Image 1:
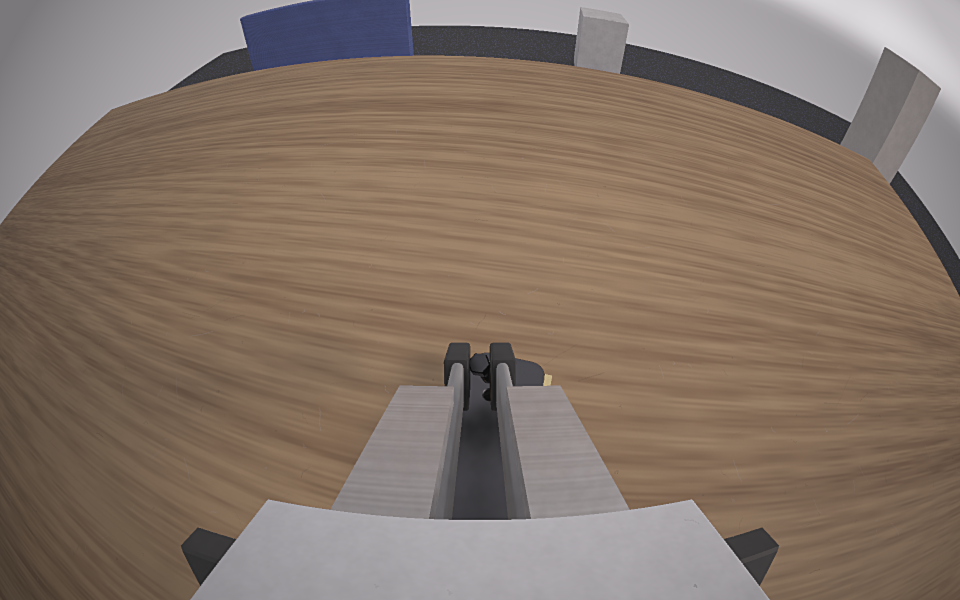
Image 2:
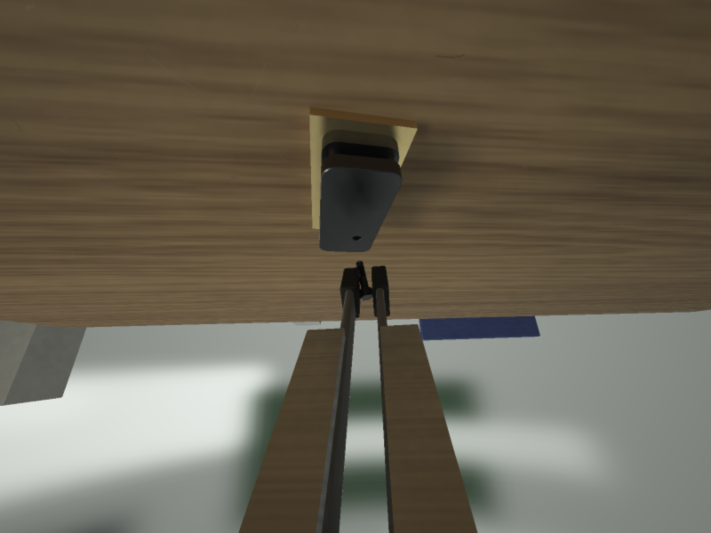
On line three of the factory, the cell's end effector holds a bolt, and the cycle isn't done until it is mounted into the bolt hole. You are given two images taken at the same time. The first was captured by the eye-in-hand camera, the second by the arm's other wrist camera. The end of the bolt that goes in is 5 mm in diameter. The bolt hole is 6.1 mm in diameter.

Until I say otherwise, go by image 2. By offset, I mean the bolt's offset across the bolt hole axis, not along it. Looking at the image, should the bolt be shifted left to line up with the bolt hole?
Yes
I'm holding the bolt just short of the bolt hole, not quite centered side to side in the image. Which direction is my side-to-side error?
Rightward.
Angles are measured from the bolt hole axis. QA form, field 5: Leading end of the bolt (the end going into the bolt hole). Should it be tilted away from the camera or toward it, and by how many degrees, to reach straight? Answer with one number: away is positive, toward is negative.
-12°
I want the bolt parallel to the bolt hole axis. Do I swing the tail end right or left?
Left
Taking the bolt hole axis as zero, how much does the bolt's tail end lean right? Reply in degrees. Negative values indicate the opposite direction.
9
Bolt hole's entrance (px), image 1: (489, 394)
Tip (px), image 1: (488, 378)
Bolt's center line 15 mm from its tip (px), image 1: (482, 369)
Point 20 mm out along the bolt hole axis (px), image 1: (490, 376)
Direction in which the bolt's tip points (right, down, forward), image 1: [0.16, 0.42, 0.89]
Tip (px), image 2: (359, 262)
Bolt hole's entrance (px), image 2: (356, 238)
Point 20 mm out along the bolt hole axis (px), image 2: (357, 266)
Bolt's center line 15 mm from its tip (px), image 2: (363, 282)
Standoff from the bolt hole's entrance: 17.0 mm
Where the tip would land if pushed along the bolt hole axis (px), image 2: (358, 238)
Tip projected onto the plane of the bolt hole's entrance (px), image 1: (487, 393)
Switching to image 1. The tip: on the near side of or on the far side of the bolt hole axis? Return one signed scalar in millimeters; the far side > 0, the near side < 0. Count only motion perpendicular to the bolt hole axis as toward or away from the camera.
0.7
